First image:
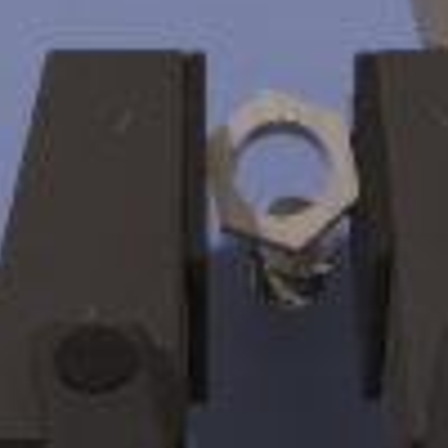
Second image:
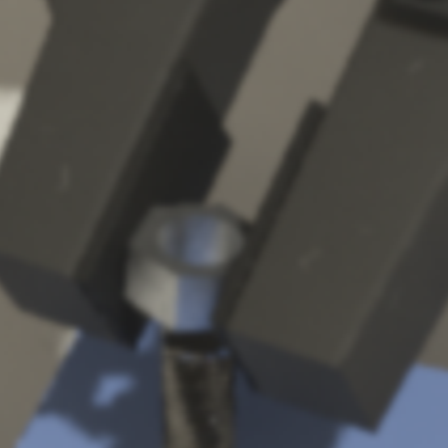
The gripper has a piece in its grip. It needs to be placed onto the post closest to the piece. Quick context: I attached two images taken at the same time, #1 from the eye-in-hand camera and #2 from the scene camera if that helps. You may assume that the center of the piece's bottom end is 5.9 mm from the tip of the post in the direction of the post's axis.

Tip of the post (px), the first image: [294, 233]
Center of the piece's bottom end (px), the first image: [281, 180]
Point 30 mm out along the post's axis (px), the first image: [313, 113]
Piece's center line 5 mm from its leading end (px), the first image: [281, 168]
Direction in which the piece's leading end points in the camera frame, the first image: [0.01, 0.17, 0.99]
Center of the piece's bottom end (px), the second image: [195, 295]
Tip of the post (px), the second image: [198, 333]
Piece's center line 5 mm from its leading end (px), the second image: [200, 241]
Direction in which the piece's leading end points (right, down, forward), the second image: [-0.06, 0.86, 0.51]
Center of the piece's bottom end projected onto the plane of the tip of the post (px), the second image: [196, 354]
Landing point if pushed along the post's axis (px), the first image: [278, 201]
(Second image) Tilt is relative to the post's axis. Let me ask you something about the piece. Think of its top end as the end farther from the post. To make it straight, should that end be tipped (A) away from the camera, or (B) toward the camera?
B
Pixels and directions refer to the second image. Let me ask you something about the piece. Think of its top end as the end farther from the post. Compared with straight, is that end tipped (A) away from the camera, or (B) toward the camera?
A
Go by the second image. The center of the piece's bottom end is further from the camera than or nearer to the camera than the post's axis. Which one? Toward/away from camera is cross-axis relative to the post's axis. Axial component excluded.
Nearer
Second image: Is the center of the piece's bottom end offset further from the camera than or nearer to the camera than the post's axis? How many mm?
2.6 mm nearer
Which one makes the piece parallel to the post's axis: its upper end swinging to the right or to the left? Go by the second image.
Left
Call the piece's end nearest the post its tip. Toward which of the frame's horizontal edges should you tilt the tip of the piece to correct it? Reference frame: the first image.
Toward the bottom edge
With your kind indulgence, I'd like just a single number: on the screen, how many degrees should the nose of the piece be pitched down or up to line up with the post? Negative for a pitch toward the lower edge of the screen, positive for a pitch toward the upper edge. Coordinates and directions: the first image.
-5°
